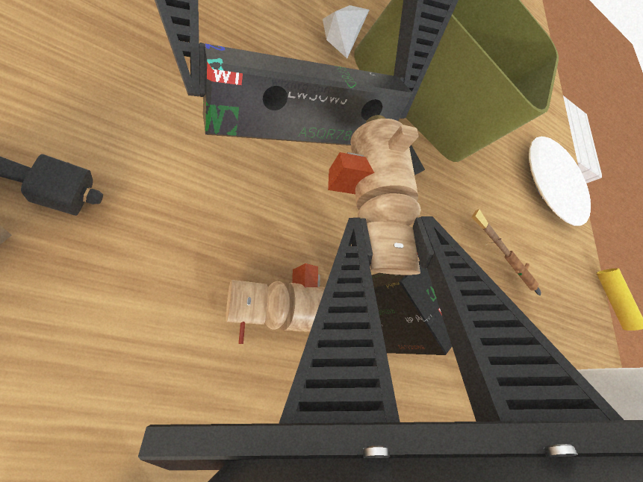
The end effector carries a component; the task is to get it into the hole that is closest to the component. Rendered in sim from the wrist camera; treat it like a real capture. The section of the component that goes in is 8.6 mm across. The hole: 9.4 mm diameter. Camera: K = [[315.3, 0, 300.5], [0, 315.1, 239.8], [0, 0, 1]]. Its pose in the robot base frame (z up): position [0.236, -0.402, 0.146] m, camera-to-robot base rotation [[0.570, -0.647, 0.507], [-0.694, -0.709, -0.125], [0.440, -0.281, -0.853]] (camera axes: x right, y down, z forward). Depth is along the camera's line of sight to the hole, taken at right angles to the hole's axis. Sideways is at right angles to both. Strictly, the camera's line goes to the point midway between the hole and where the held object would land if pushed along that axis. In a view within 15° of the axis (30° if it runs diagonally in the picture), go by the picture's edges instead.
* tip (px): [375, 122]
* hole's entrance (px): [371, 110]
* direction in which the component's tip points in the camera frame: [-0.01, -0.92, 0.40]
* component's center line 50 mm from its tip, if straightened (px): [437, 210]
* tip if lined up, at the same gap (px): [377, 118]
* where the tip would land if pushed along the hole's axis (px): [369, 114]

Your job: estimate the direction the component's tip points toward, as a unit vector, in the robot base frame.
[0.79, 0.61, -0.09]

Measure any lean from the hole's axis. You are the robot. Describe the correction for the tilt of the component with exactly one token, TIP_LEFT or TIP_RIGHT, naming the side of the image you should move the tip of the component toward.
TIP_LEFT

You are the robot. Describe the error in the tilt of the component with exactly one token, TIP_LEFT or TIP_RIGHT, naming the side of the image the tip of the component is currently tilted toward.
TIP_RIGHT

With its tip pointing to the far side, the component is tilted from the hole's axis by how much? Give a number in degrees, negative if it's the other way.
-2

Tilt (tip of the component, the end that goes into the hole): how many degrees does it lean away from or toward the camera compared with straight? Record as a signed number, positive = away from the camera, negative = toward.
-2°

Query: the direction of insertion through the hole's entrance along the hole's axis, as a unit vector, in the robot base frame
[0.65, 0.65, -0.39]

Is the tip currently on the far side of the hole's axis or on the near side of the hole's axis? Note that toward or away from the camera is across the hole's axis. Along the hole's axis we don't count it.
far side

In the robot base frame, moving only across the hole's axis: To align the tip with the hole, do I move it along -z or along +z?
+z

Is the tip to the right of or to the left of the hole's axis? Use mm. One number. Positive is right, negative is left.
-1.5

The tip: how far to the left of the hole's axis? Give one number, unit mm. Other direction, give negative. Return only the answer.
1.5
